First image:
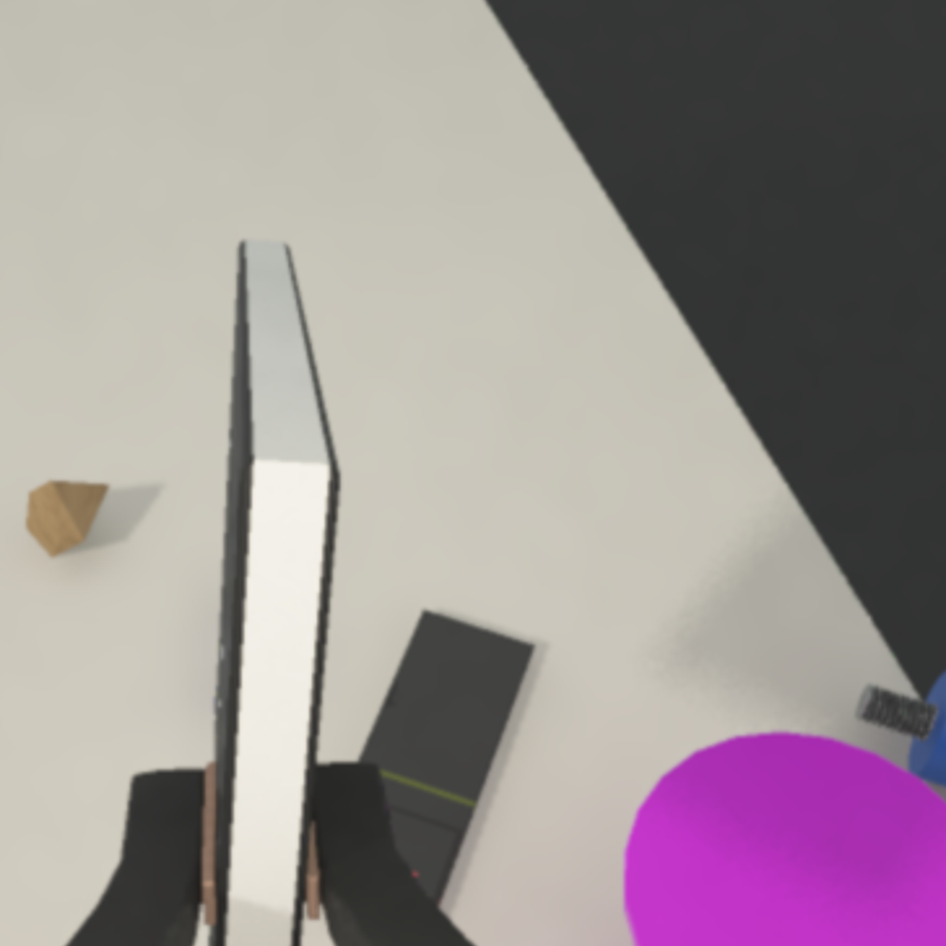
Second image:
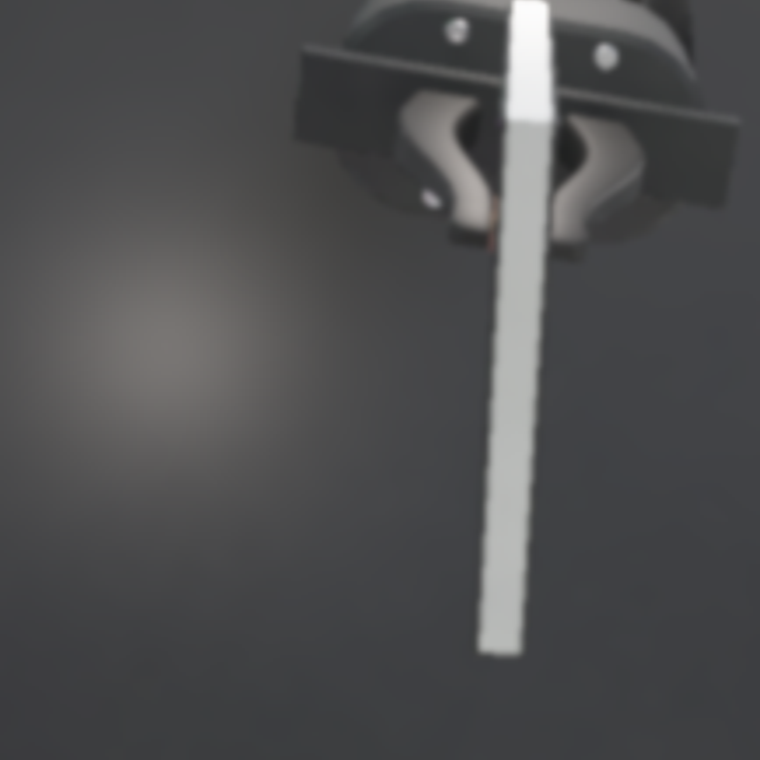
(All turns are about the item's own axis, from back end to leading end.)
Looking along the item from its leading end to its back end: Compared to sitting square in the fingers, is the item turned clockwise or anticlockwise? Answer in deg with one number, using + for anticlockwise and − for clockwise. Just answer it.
5
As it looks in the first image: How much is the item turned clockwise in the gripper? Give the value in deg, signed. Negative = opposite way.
5
